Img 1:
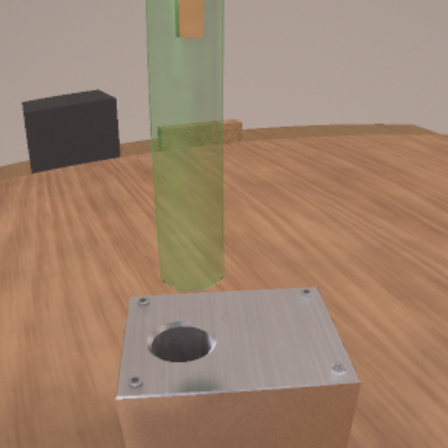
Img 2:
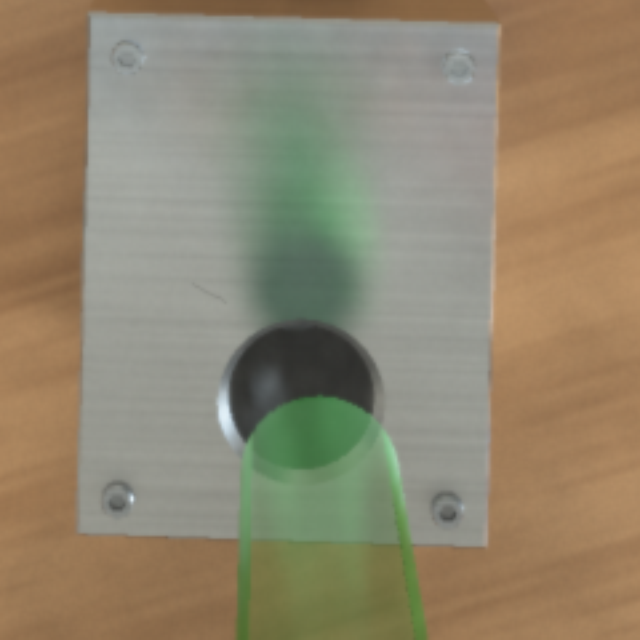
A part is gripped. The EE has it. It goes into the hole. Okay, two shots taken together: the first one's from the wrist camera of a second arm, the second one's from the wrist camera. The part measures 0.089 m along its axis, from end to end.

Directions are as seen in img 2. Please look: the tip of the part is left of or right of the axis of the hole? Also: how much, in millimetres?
Right, 1.6 mm

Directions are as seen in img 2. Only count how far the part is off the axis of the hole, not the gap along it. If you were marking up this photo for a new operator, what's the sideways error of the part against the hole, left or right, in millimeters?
Right, 1.6 mm

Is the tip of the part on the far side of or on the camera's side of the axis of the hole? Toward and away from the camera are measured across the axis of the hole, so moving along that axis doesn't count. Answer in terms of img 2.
Camera's side

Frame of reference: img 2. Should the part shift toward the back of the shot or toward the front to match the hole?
Toward the back
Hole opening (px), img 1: (181, 340)
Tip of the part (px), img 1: (192, 276)
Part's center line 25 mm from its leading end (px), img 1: (188, 192)
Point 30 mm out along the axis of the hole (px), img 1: (175, 253)
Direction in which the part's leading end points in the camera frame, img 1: [-0.02, 0.80, 0.60]
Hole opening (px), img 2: (301, 402)
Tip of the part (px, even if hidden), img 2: (319, 470)
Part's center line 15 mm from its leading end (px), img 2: (325, 554)
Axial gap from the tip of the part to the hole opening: 22.9 mm
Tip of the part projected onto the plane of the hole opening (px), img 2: (311, 368)
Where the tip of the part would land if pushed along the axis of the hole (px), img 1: (196, 342)
